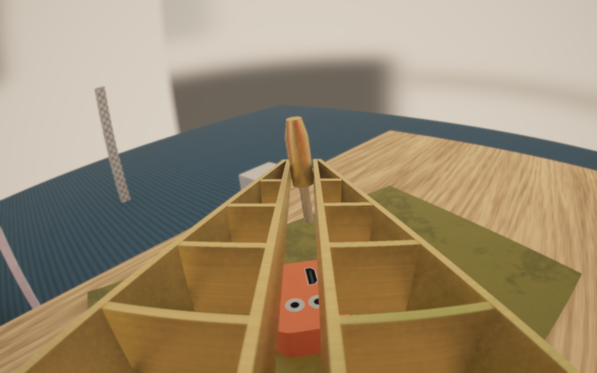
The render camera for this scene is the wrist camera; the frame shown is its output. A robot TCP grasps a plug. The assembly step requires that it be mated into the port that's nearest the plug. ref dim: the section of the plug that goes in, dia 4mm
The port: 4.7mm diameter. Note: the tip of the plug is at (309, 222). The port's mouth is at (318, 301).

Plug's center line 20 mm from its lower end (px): (302, 178)
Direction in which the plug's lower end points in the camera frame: [0.14, 0.89, 0.43]
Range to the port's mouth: 16.8 cm
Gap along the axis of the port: 49.4 mm
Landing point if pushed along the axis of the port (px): (315, 306)

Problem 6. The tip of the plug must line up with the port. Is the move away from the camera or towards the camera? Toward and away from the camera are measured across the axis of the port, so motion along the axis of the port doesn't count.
Away

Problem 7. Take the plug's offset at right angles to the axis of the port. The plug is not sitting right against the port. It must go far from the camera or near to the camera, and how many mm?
Far from the camera, by 3.4 mm.

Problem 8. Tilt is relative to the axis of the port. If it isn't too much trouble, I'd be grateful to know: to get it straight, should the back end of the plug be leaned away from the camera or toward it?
Away
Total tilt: 4 deg
